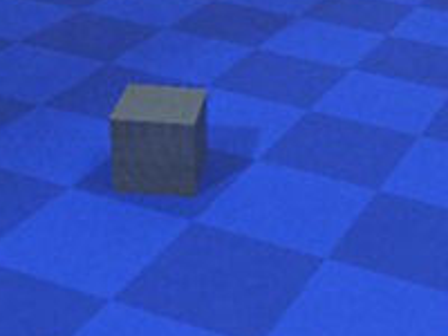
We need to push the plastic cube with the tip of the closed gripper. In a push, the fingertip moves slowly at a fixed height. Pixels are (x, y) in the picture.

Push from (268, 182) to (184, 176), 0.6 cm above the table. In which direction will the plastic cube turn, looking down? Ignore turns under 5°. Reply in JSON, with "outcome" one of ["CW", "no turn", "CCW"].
{"outcome": "CW"}
